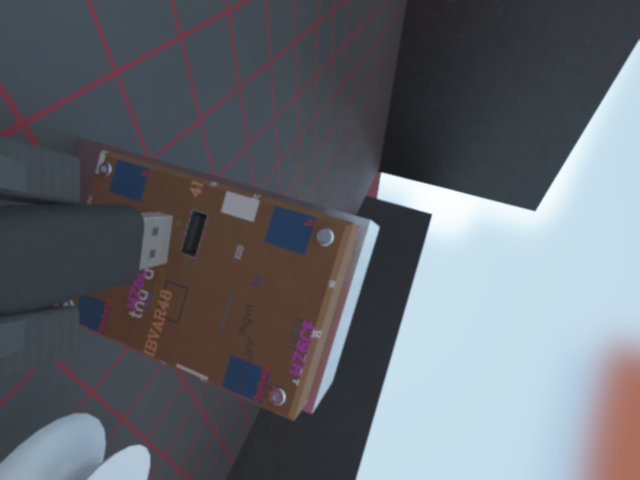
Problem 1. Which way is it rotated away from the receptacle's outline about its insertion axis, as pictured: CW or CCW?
CCW
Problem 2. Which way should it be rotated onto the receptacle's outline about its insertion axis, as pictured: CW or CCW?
CW
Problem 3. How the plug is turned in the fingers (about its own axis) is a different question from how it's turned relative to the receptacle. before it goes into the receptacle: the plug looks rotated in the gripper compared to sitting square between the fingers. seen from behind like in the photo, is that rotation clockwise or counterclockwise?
clockwise
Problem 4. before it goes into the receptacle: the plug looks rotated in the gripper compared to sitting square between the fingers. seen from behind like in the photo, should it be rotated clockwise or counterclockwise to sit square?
counterclockwise
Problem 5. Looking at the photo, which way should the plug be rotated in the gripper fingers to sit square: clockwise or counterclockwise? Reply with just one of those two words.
counterclockwise
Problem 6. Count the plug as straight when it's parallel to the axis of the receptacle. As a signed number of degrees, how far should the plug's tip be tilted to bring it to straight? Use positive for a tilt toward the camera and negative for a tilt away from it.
-1.9°
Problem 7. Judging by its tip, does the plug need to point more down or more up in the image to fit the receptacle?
down
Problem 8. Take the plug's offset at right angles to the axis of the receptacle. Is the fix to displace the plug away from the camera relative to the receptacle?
No
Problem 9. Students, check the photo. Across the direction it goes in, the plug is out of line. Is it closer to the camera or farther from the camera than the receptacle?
Farther
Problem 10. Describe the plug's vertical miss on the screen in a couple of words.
Too far down
